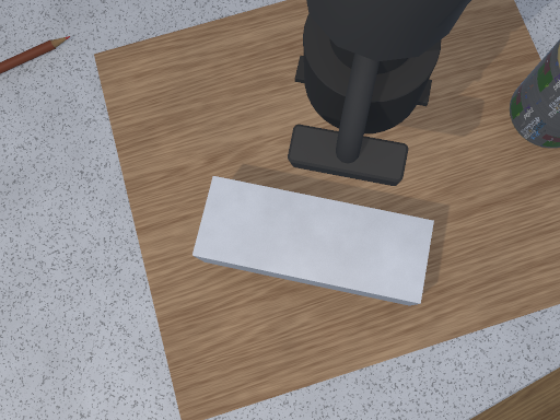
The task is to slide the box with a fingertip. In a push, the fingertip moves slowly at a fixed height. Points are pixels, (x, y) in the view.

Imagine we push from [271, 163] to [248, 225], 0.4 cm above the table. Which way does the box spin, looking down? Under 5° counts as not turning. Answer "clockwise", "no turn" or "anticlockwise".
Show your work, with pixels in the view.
In the view, it goes mostly down.
The center of mass is at [313, 242].
The push's line passes left of the center of mass.
Pushing down, left of the center of mass, turns it counterclockwise.
Answer: anticlockwise
